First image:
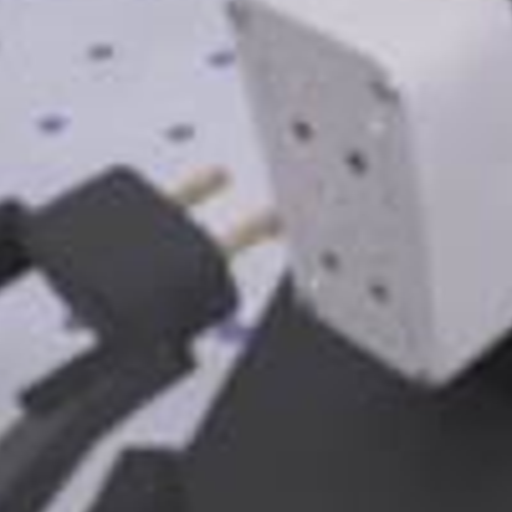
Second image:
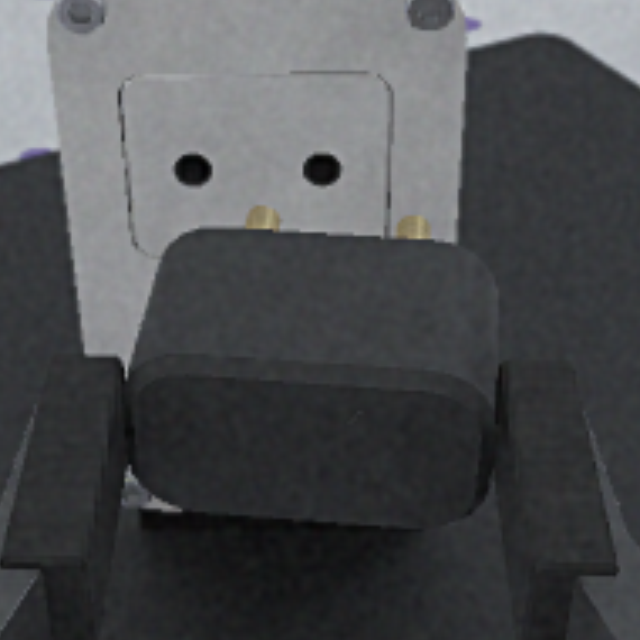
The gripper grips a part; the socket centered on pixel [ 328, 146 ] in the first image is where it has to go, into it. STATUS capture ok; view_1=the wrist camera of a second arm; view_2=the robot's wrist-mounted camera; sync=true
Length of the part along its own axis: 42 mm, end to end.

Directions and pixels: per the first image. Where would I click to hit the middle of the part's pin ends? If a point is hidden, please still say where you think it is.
[251, 194]

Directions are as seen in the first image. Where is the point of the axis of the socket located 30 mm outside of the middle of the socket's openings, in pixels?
[227, 209]

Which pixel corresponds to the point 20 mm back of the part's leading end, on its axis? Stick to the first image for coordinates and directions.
[170, 242]

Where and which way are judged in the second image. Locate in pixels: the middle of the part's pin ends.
[338, 222]

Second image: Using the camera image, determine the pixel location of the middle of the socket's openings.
[257, 170]

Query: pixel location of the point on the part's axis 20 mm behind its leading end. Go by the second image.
[324, 322]

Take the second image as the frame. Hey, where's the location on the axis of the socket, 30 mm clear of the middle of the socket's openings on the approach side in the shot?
[249, 286]

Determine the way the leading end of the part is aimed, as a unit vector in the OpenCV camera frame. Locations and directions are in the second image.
[0.10, -0.62, 0.77]

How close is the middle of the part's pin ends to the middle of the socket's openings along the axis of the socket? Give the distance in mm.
30.1 mm

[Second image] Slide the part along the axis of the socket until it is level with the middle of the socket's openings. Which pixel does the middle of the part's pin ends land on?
[336, 109]

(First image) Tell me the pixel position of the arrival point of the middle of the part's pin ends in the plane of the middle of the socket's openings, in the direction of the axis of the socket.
[357, 128]

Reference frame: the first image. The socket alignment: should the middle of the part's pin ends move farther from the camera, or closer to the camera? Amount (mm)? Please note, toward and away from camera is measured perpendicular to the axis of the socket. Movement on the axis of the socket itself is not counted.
15.3 mm farther

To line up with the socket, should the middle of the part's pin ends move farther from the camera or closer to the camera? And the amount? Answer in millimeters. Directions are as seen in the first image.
15.3 mm farther

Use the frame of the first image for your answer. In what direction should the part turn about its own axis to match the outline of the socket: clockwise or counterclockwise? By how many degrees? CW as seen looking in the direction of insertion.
1.0° counterclockwise

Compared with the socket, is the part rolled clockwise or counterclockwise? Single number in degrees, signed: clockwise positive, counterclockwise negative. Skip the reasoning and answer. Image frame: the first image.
+1.0

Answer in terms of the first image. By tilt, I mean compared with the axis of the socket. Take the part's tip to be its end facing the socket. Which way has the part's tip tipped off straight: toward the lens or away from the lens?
Toward the lens, by 6.2°.

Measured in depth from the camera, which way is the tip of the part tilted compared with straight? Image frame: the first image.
Toward the camera
